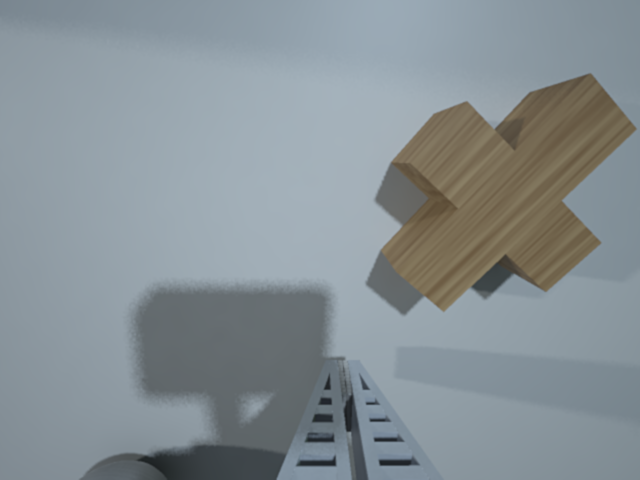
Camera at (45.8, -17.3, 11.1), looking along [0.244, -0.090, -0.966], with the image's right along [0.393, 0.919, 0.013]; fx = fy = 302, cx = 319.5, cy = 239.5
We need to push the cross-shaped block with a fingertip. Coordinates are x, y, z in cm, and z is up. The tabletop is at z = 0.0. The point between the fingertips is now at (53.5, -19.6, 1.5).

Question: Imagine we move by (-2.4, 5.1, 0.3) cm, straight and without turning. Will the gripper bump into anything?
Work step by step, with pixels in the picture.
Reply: Path of the gripper's tip: (341, 377) to (458, 274)
Height above the table: 1.5 cm to 1.8 cm
After 3.4 cm, a finger hits the cross-shaped block at (440, 307).
Answer: Yes
